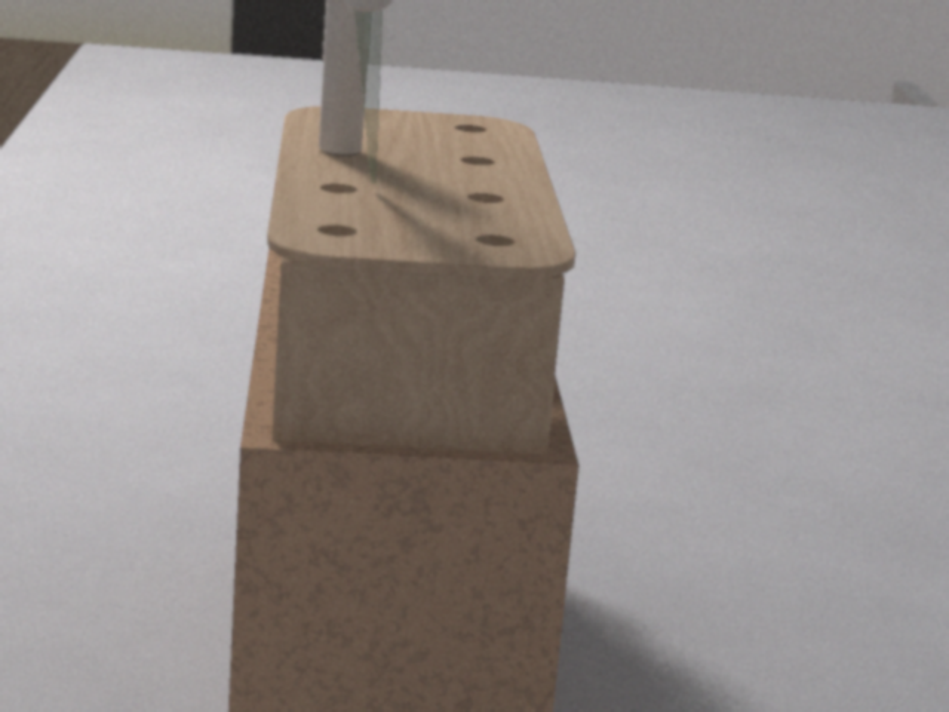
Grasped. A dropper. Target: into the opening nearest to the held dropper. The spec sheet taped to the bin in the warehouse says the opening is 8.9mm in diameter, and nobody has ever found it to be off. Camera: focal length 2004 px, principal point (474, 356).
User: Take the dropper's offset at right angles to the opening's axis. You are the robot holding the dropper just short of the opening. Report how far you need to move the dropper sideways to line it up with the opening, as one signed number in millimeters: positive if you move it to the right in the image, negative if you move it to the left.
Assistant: -8.0 mm
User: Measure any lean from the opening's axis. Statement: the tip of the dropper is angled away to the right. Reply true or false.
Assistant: true
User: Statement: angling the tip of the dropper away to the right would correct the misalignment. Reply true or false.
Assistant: false
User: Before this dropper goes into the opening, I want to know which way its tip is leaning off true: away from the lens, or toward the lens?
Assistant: Away from the lens
